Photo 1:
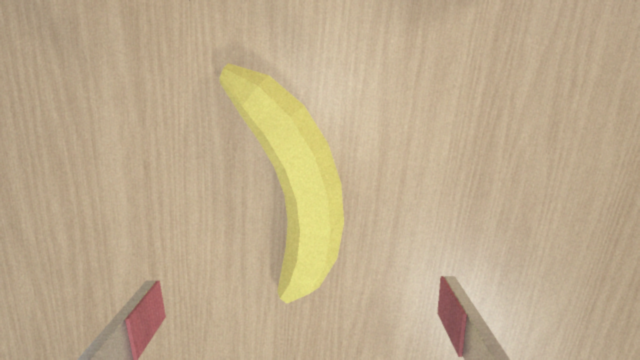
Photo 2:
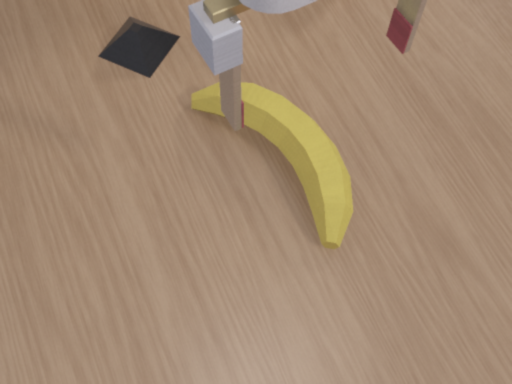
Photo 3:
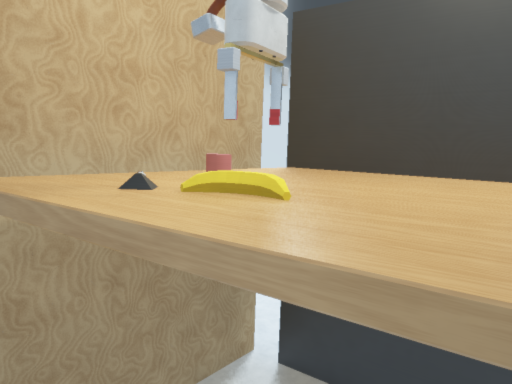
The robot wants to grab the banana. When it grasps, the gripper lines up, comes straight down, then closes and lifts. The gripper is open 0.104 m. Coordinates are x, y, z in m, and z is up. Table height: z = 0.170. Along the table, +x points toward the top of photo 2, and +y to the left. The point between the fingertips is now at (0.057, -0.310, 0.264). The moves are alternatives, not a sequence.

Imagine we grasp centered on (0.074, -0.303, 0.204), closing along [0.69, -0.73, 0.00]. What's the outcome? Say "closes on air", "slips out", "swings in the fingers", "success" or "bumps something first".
closes on air

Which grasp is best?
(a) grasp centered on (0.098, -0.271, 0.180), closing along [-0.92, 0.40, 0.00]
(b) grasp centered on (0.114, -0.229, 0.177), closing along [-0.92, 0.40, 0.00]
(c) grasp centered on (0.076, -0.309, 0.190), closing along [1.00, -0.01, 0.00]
(a)

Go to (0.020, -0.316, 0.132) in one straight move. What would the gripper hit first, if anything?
The table

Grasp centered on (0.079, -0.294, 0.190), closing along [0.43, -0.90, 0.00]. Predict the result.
It slips out of the fingers as they lift.

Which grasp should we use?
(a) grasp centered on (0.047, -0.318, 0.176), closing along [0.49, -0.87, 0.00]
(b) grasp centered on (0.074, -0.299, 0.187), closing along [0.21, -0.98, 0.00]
(a)

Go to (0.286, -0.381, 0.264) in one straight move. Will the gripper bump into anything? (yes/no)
no

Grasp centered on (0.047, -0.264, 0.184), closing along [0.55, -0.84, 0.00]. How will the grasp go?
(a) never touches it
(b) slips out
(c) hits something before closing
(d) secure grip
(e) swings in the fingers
c

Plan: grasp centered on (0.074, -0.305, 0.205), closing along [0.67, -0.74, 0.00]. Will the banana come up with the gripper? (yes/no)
no

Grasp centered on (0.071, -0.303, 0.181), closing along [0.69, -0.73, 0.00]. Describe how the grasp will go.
It's held firmly, and lifts cleanly.
